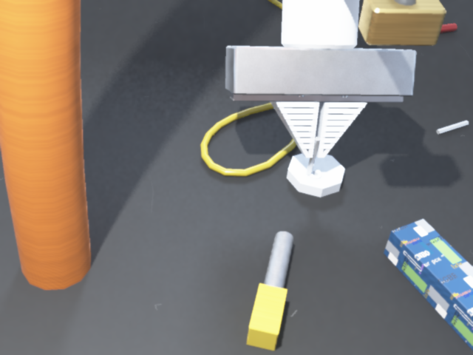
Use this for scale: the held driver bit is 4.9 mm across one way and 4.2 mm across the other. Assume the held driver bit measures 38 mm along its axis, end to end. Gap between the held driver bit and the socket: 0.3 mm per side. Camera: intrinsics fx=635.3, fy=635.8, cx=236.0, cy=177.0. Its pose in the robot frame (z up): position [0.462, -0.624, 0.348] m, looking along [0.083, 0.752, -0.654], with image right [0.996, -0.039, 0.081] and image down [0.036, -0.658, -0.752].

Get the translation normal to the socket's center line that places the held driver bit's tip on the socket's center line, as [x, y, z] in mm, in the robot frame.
[5.7, 0.5, 0.0]
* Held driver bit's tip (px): (308, 173)
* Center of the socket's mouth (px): (315, 173)
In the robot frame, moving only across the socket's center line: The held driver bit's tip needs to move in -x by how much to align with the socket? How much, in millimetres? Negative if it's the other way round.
-5.7
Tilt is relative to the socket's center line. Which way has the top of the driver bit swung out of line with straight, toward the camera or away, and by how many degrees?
Toward the camera, 3°
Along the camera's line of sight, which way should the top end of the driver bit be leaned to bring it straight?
Away from the camera
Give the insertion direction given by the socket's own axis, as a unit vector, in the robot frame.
[0.00, 0.00, -1.00]
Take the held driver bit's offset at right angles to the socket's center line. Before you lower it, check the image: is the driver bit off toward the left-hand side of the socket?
Yes
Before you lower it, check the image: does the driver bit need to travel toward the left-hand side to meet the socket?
No
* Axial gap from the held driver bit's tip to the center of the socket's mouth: 0.3 mm
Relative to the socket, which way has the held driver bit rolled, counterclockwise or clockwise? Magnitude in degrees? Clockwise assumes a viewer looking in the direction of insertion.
Hard to tell from this view: somewhere between 32 degrees clockwise and 30 degrees counterclockwise. I'd look again from closer, or from another side.
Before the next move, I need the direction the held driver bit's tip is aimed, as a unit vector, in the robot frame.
[-0.03, 0.06, -1.00]
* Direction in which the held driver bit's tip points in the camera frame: [-0.11, 0.71, 0.70]
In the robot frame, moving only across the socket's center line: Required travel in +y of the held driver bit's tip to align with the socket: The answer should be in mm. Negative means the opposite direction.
0.5
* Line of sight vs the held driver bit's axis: 47 degrees
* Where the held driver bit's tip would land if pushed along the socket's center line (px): (308, 173)
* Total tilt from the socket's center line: 4 degrees
